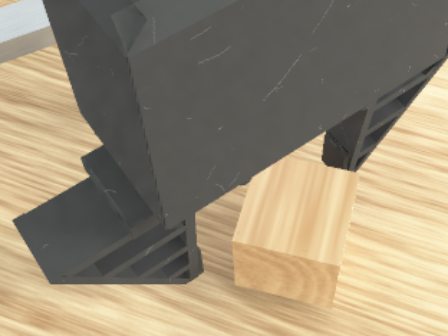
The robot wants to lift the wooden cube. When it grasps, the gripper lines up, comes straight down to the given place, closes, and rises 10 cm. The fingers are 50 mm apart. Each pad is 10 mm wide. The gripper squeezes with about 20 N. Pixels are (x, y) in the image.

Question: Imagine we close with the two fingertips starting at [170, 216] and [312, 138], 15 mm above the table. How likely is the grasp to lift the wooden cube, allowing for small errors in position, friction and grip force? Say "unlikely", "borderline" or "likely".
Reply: unlikely
